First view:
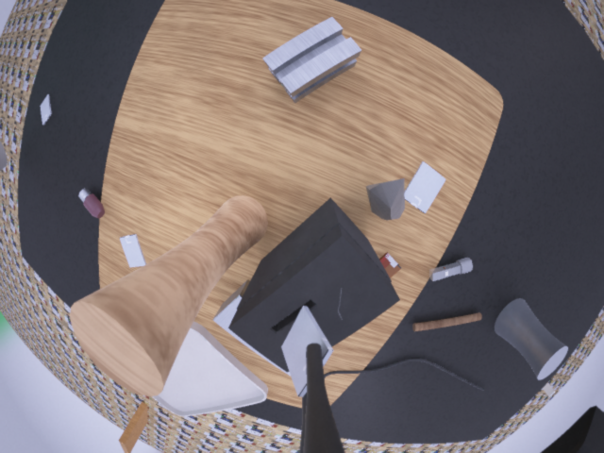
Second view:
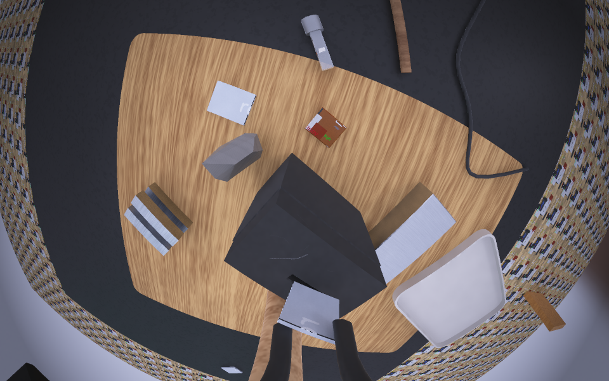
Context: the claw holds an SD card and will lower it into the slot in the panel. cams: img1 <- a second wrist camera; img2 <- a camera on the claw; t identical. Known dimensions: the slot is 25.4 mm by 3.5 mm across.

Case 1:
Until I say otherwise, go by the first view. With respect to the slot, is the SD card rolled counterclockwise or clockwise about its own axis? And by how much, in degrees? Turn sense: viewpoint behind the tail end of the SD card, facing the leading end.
Counterclockwise, 20.1°
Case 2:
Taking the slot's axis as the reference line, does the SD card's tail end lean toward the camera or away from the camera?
Toward
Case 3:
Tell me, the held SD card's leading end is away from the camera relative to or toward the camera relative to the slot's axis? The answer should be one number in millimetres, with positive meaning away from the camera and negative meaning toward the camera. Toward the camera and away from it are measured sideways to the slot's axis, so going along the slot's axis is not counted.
+3.2
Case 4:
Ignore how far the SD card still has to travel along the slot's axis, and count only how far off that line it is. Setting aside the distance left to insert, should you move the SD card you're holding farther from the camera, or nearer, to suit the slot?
Nearer
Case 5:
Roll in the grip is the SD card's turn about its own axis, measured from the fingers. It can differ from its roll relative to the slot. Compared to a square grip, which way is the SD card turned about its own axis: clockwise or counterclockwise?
Clockwise
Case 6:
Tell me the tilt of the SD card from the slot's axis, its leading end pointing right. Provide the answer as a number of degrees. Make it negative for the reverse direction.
-17.4
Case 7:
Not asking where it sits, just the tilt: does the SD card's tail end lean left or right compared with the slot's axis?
Right
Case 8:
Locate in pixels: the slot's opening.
(292, 317)
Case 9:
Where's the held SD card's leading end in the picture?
(293, 327)
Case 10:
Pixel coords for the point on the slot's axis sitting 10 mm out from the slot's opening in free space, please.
(290, 331)
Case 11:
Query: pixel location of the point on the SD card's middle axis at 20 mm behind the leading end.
(305, 355)
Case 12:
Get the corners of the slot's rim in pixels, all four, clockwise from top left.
(271, 328), (310, 300), (315, 305), (276, 332)
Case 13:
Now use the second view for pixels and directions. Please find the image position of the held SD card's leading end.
(316, 292)
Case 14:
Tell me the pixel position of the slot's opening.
(309, 289)
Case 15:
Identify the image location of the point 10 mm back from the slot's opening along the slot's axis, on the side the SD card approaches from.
(309, 304)
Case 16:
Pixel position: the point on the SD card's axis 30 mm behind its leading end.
(308, 329)
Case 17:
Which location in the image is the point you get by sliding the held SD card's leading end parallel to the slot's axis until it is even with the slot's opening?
(316, 287)
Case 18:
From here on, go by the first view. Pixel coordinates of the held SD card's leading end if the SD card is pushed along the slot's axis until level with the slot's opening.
(294, 323)
